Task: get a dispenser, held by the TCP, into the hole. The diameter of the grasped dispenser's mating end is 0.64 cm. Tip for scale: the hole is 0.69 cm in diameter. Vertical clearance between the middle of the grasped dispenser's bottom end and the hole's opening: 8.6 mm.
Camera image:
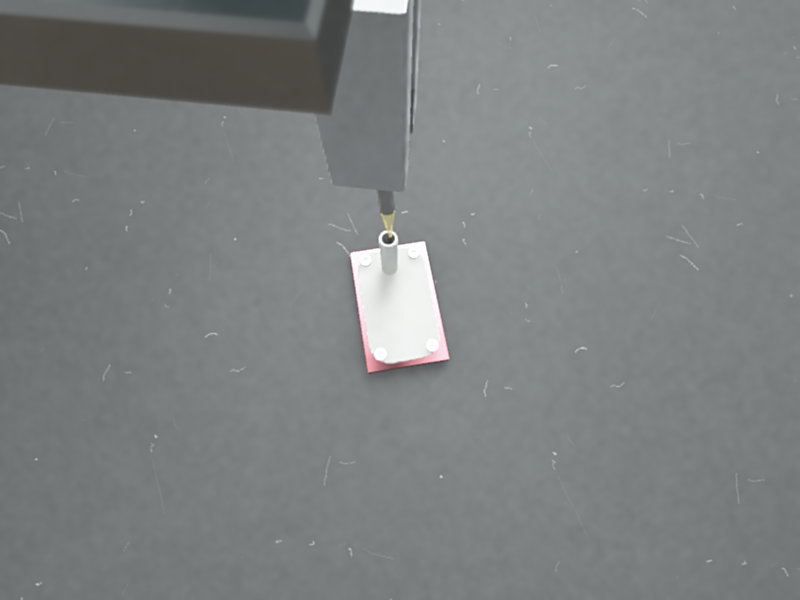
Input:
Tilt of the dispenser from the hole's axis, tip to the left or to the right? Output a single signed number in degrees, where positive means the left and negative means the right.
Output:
-1

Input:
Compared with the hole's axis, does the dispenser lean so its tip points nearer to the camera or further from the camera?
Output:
Further

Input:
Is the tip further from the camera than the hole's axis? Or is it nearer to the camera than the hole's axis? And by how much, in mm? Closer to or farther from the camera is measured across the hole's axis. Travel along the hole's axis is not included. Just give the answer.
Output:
Nearer, 3 mm

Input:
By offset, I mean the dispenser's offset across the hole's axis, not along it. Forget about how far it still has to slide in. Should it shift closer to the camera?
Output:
No

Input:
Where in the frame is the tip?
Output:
(390, 236)

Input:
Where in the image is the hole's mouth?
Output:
(388, 238)

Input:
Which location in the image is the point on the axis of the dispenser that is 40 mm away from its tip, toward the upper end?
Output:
(386, 200)

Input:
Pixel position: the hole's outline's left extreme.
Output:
(381, 238)

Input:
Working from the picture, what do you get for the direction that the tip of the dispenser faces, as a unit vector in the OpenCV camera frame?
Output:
[0.02, 0.21, 0.98]

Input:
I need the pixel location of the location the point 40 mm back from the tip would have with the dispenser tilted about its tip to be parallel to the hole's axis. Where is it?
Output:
(388, 188)
